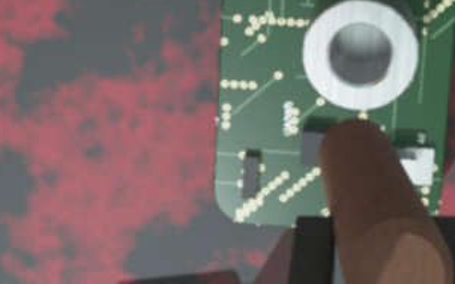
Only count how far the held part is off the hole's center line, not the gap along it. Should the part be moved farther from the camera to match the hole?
No
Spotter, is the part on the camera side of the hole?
No
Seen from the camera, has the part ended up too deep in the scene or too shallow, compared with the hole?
Too deep
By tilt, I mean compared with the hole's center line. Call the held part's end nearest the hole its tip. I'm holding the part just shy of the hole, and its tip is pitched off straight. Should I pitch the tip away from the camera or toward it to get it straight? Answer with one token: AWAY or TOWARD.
TOWARD
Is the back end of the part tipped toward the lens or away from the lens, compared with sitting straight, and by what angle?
Toward the lens, 13.4°
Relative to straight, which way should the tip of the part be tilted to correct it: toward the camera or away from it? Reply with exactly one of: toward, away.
toward
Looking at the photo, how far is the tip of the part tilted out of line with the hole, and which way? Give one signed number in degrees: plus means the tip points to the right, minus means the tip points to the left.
-6.4°
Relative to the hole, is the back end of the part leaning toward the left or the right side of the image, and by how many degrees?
Toward the right side, 6.4 degrees
